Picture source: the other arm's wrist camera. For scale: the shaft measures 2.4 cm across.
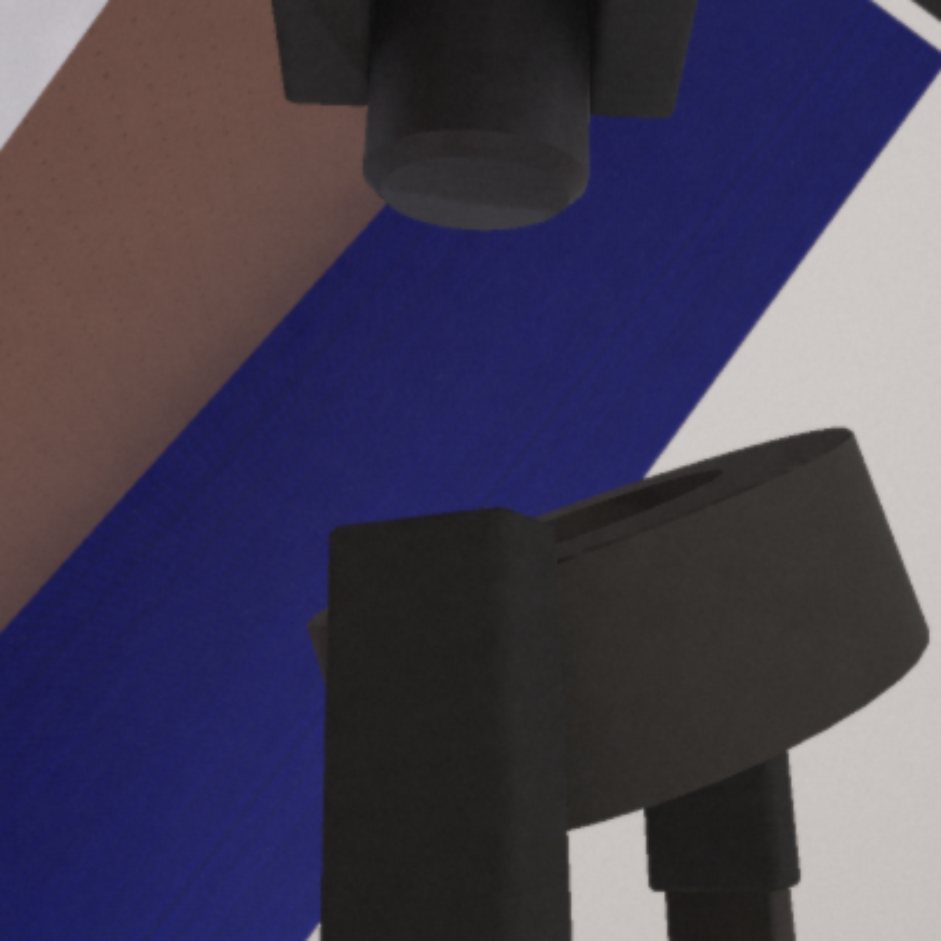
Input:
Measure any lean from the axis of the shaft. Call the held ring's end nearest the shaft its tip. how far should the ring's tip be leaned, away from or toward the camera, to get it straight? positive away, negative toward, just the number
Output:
+12.8°
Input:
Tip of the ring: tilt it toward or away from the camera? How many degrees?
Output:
Away, 12.8°
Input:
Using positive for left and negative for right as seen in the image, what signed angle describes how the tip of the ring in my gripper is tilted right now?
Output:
21.3°
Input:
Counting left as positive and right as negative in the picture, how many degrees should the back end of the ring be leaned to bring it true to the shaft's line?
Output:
21.3°
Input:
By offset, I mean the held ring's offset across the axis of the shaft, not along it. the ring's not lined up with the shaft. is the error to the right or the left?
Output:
to the right
